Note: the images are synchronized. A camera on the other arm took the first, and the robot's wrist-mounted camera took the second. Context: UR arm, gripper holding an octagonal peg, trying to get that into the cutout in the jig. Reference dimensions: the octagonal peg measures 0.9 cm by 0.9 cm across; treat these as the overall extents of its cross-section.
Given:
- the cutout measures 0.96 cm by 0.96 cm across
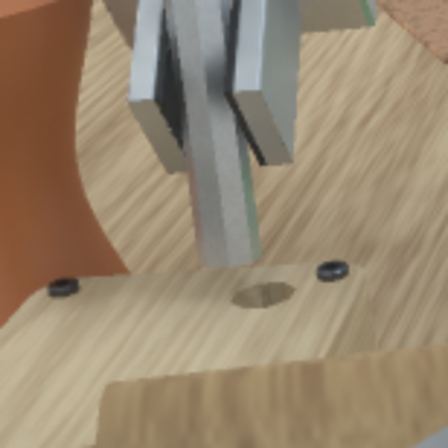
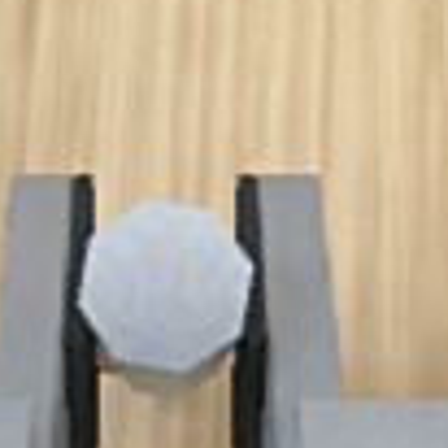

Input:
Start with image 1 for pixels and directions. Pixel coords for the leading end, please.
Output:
(230, 260)

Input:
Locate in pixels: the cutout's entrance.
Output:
(263, 295)

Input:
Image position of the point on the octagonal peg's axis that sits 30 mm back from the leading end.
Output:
(205, 68)

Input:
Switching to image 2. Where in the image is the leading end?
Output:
(165, 339)

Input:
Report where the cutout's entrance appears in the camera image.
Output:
(104, 316)

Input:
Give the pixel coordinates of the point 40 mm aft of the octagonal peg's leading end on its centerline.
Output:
(165, 296)

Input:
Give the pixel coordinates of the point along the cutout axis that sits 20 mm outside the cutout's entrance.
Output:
(99, 258)

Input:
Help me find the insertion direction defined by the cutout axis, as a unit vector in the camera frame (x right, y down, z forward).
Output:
[-0.01, 0.29, 0.96]

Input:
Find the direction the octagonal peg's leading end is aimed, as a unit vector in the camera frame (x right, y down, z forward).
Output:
[0.00, 0.16, 0.99]

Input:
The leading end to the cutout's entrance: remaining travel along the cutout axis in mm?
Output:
5.0 mm

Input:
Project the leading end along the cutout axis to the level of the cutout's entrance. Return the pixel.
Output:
(164, 351)

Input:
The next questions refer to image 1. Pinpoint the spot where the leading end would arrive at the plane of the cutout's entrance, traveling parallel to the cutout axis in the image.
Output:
(236, 290)

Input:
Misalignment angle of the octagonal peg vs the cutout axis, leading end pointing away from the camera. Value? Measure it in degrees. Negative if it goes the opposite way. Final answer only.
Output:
-7

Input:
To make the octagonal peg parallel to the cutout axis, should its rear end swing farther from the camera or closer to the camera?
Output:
Closer

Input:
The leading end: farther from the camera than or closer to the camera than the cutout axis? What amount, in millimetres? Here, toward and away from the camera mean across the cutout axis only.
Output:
Farther, 4.1 mm

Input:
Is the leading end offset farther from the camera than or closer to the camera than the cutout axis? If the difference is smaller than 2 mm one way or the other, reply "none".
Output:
Farther

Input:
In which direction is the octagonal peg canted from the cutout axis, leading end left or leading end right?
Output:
Left

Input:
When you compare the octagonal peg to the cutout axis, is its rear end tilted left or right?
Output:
Right

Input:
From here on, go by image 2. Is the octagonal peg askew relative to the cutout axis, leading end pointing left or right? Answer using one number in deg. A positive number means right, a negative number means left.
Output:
1
